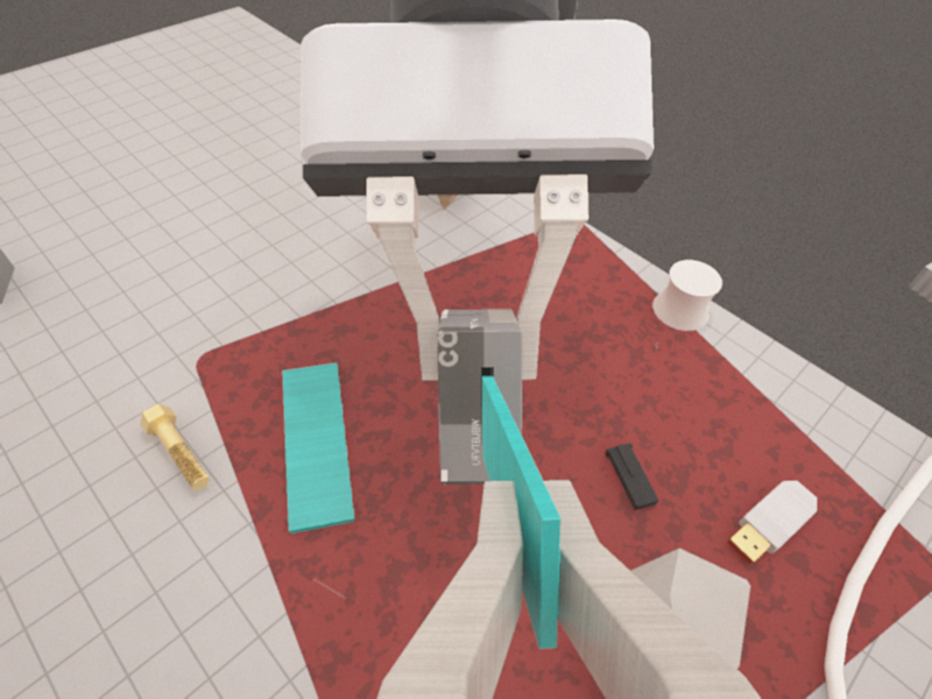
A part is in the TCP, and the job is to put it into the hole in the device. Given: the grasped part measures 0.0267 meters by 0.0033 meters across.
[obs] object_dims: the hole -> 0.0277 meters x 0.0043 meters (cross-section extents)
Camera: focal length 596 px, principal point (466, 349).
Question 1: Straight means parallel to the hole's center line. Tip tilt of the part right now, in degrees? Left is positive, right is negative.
+6°
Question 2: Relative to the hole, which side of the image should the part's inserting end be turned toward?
Right
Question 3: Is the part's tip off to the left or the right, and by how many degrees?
The left, 6°
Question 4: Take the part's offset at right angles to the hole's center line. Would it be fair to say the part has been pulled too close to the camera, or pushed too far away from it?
pulled
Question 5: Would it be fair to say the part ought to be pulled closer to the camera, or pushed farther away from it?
pushed
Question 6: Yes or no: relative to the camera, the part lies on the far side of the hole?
No
